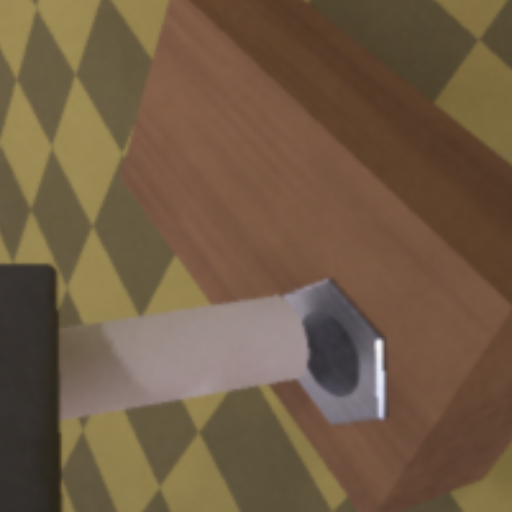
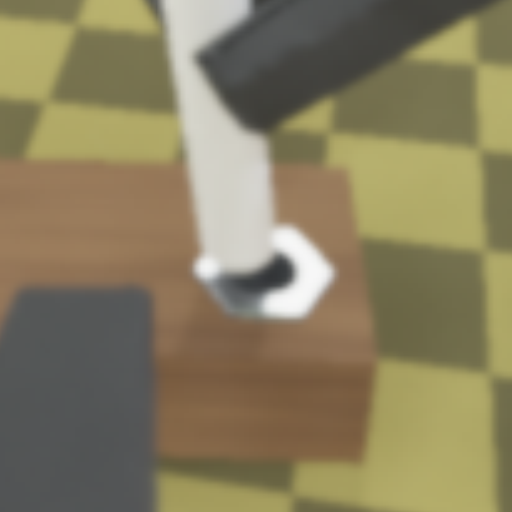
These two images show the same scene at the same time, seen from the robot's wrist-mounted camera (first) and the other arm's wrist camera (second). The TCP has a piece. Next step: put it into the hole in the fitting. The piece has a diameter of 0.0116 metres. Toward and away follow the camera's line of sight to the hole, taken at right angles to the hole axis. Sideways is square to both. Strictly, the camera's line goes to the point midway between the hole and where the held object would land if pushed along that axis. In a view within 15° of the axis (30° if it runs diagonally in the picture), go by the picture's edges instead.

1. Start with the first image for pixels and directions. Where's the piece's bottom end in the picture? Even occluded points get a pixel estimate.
(284, 336)
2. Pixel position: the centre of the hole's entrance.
(328, 353)
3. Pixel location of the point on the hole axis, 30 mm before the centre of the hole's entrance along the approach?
(151, 403)
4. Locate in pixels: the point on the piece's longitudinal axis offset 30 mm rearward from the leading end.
(91, 368)
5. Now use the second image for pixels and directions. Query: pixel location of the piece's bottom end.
(239, 244)
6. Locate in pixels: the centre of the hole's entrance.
(263, 269)
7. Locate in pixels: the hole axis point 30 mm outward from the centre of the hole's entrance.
(272, 122)
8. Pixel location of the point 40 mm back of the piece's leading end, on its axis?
(212, 48)
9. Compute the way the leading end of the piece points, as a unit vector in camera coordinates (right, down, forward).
[0.17, 0.80, 0.58]
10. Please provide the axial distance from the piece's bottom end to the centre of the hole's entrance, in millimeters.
5.0 mm
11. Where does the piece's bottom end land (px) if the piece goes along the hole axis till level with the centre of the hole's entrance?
(238, 267)
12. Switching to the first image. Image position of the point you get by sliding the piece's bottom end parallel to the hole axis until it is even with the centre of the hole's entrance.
(311, 329)
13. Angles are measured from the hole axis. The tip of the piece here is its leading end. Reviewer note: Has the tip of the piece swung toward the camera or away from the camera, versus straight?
The tip has swung 7° toward the camera.
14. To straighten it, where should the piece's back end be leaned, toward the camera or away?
It should be leaned toward the camera.
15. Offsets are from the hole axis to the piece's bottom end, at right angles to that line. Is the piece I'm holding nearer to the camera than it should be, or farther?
It's farther than it should be.
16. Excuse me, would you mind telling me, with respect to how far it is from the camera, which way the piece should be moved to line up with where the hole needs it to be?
Nearer the camera
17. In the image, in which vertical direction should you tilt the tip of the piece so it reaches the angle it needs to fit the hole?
Up
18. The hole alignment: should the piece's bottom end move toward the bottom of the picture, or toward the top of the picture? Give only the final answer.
Down
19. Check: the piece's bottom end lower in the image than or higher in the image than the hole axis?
Higher
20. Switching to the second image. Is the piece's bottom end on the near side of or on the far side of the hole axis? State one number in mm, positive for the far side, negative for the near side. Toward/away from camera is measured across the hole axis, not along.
0.1
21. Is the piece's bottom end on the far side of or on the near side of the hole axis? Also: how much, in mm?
Far side, 0.1 mm
